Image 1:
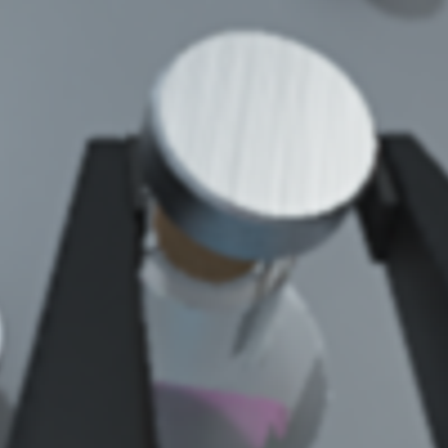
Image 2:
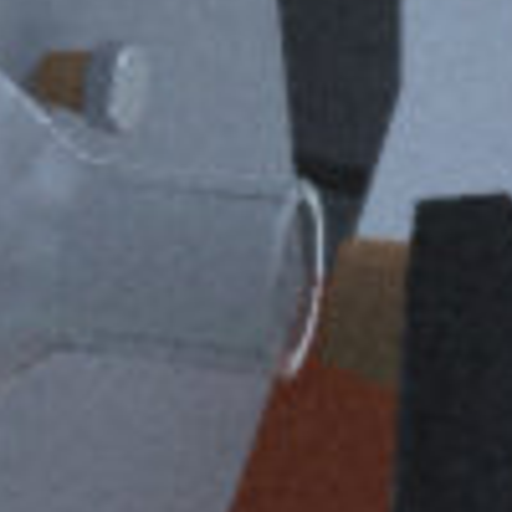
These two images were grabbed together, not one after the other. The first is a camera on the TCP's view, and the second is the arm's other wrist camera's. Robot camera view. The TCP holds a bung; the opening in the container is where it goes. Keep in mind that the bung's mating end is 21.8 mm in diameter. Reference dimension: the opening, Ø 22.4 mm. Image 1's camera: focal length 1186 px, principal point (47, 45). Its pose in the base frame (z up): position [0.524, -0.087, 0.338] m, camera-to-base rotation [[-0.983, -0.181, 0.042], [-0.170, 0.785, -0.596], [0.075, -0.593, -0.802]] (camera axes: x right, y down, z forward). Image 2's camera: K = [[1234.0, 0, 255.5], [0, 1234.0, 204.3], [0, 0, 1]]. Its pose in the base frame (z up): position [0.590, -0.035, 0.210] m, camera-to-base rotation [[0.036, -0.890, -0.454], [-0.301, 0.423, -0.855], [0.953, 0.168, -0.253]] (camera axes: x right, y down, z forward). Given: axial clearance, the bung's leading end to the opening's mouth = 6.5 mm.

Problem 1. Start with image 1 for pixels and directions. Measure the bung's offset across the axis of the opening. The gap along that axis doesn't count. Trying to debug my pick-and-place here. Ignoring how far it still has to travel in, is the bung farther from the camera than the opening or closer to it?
Closer

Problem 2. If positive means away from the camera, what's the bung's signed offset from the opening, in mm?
-4.5 mm
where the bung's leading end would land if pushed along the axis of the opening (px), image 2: (288, 292)
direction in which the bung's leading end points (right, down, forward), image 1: [-0.15, 0.60, 0.78]
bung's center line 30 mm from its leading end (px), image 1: (266, 121)
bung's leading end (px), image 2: (334, 297)
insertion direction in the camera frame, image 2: [-0.95, -0.09, 0.29]
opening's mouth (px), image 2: (297, 279)
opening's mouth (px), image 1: (209, 226)

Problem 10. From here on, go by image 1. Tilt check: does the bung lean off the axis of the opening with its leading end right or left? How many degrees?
left, 9°
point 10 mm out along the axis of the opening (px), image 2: (367, 287)
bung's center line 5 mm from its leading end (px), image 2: (370, 306)
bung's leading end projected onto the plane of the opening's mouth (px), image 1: (204, 251)
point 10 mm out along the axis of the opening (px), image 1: (215, 194)

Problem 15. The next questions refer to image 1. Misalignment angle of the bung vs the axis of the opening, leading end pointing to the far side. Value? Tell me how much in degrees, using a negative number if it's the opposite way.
-2

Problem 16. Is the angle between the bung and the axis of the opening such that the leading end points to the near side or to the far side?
near side
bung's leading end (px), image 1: (208, 231)
